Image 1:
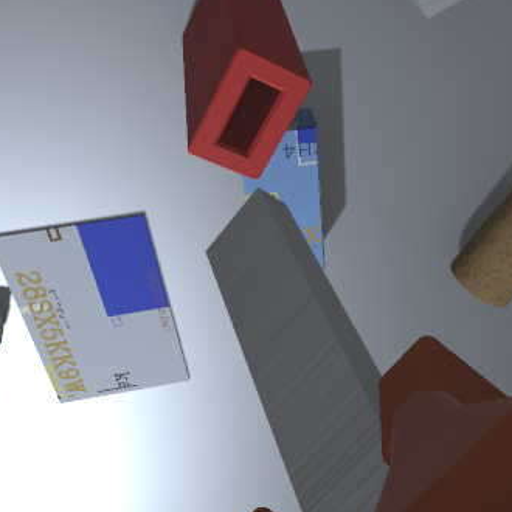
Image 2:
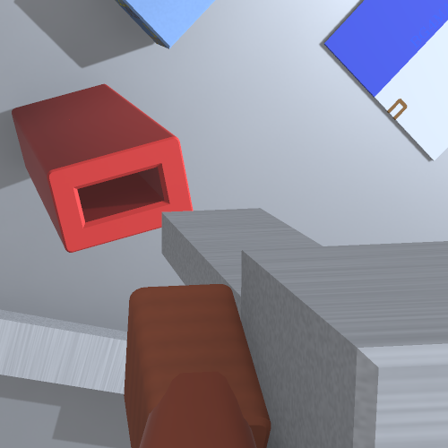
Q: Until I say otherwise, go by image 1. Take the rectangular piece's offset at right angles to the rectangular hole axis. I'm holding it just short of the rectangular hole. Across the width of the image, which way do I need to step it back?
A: To the right.
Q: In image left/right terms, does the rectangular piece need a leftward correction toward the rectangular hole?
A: No
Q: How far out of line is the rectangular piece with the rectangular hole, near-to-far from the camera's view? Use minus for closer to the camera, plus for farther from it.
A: +7.5 mm
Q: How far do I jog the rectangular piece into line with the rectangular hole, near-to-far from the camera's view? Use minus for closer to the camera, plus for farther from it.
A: -7.5 mm
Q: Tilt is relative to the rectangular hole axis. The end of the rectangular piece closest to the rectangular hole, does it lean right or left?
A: It leans left.
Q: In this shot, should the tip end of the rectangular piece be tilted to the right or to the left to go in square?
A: It should be tilted to the right.
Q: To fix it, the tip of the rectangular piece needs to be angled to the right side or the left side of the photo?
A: It needs to be angled to the right side.
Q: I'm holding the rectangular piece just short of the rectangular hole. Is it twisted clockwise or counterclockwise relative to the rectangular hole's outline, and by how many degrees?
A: Clockwise, 12 degrees.
